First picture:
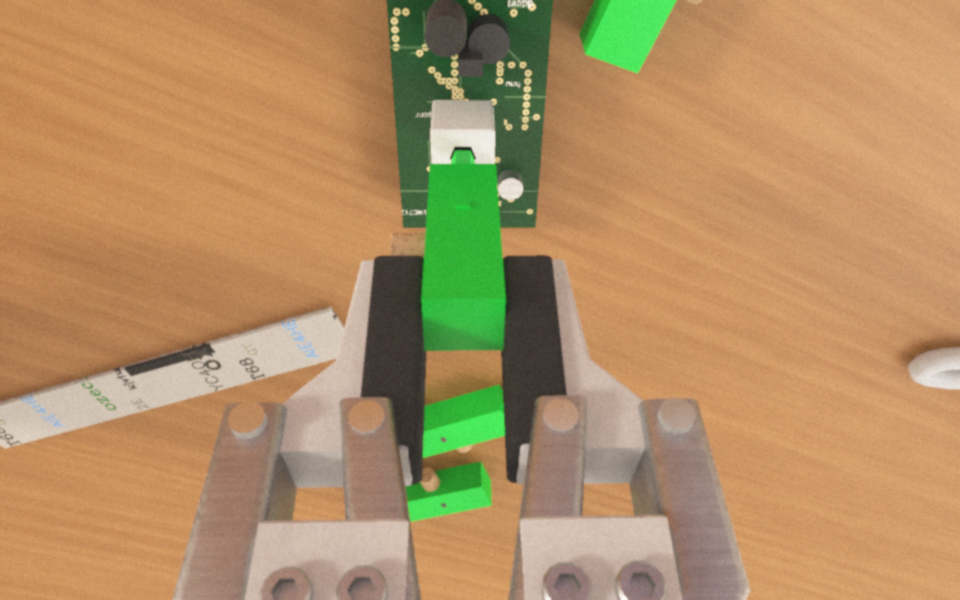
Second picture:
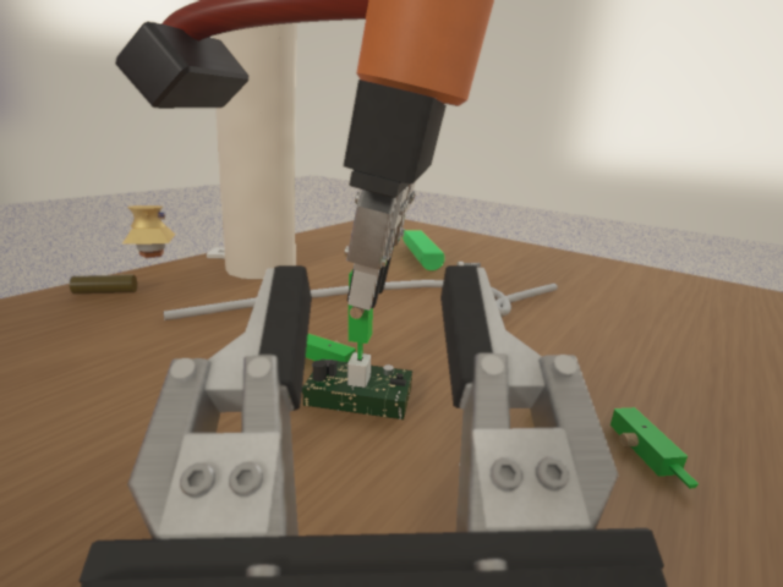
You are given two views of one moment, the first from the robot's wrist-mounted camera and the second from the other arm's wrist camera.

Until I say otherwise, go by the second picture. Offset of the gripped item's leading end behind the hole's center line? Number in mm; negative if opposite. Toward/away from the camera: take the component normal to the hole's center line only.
0.0
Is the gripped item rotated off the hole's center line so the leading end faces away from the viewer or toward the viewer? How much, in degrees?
0.0°
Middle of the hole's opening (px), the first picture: (462, 153)
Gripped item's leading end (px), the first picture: (462, 155)
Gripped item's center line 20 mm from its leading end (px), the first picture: (463, 212)
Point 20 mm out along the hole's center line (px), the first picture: (463, 210)
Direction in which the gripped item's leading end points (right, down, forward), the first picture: [-0.03, -0.66, 0.75]
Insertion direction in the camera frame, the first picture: [-0.03, -0.66, 0.75]
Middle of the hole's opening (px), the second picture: (359, 359)
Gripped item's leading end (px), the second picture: (359, 357)
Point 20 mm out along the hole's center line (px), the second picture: (360, 325)
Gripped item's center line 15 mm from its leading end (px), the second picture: (360, 332)
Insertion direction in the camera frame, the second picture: [-0.05, 0.93, 0.36]
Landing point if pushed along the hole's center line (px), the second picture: (359, 359)
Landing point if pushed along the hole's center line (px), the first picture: (462, 153)
